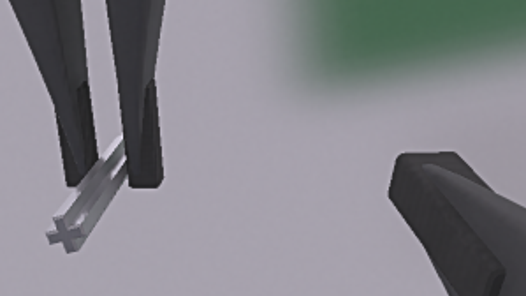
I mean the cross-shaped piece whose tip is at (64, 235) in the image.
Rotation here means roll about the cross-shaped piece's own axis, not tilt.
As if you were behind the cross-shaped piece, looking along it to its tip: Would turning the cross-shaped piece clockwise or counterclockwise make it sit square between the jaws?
counterclockwise

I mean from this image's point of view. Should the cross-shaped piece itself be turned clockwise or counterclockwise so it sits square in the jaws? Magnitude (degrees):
clockwise, 15°

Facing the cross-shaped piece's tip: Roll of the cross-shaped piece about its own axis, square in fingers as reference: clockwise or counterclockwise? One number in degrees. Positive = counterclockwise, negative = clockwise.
15
